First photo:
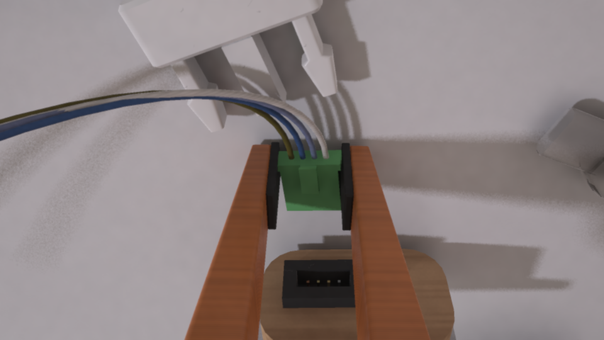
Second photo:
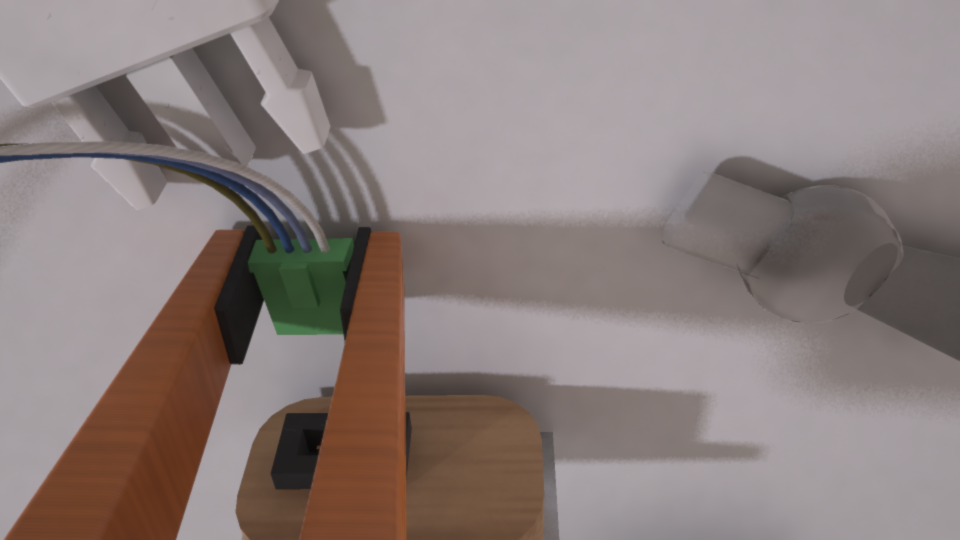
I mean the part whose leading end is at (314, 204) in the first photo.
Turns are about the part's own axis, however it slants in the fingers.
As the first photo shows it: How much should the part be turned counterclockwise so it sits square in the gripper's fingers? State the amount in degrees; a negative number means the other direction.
5.1

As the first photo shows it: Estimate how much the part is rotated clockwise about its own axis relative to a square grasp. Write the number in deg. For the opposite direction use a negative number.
5.1

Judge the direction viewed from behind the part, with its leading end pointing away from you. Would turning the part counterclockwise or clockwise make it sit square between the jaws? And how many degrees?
Counterclockwise, 5.1 deg

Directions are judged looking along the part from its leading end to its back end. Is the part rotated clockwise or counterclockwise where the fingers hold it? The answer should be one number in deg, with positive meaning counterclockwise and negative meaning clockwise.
5.1
